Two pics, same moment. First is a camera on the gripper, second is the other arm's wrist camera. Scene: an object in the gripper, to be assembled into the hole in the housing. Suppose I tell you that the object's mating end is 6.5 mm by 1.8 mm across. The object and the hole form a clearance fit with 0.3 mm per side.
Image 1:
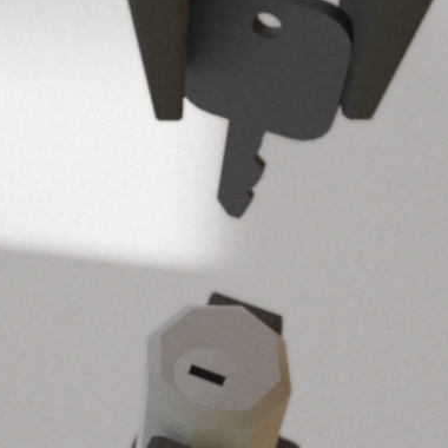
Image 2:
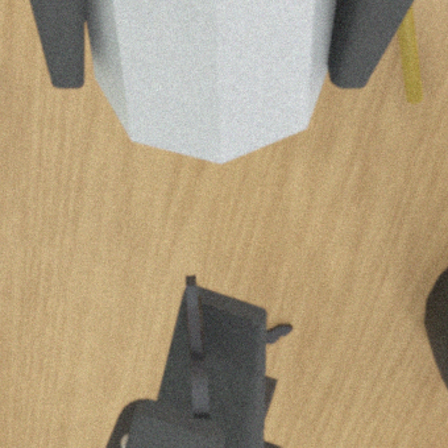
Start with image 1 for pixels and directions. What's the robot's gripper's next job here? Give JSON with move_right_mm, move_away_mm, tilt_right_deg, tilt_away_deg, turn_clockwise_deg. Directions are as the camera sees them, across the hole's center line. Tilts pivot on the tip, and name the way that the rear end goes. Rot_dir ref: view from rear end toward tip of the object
{"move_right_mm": 0.2, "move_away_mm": 0.0, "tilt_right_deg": 0, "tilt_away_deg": 0, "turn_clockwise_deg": 0}

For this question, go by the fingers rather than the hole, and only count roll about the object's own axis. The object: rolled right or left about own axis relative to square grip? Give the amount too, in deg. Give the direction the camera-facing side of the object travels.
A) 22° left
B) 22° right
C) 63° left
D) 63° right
A
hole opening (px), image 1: (206, 375)
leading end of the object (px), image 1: (235, 213)
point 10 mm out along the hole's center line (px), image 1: (212, 346)
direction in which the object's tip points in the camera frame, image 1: [-0.05, 0.69, 0.72]
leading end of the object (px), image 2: (190, 280)
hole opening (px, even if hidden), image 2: (175, 89)
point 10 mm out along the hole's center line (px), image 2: (179, 136)
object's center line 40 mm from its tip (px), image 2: (200, 390)
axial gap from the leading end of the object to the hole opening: 47.9 mm
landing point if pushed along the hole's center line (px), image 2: (175, 90)
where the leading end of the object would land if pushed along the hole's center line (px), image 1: (206, 375)
